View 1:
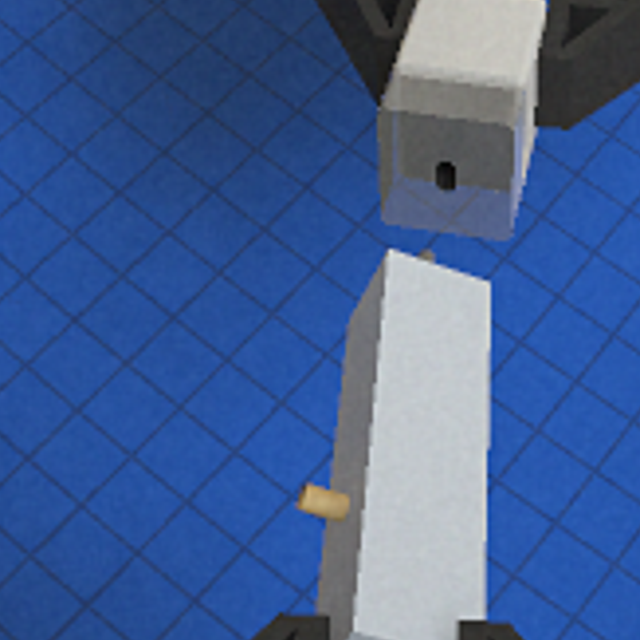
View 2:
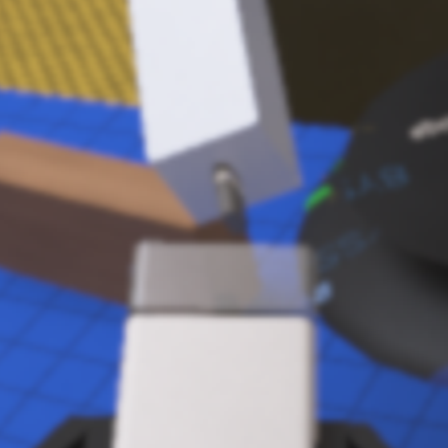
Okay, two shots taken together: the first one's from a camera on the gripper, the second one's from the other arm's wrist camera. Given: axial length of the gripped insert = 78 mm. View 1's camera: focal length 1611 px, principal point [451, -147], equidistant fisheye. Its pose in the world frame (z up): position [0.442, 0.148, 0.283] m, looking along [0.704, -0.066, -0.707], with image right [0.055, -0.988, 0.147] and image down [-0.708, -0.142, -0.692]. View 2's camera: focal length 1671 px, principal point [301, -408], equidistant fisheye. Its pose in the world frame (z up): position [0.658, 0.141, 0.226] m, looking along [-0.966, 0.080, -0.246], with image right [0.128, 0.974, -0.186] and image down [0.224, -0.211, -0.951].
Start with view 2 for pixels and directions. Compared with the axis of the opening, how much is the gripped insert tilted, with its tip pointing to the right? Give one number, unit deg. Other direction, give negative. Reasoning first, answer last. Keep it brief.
Tip at [235, 223]
20 mm back along its center line: [209, 70]
If it were straight, that would be at [242, 78]
The difference has a component of 32.9 px to the left
At about 9.91 px/mm, that's 32.9 / 9.91 = 3.3 mm
Its rear end leans asin(3.3 / 20) = 9° that way, so its tip points to the right
Answer: 9
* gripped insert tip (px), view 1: [421, 263]
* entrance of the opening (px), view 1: [445, 176]
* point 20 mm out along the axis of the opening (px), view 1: [406, 309]
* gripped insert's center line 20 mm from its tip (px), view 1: [412, 402]
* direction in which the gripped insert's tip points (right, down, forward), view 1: [0.03, -0.47, 0.88]
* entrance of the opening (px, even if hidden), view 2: [227, 309]
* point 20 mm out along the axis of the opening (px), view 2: [235, 148]
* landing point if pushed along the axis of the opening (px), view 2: [230, 321]
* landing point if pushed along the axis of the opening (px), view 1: [443, 187]
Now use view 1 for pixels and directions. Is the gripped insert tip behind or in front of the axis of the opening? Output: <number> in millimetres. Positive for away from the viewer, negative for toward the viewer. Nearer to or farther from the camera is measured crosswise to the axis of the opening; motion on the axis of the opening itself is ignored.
1.7
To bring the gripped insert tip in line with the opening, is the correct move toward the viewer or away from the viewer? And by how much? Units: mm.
1.7 mm toward
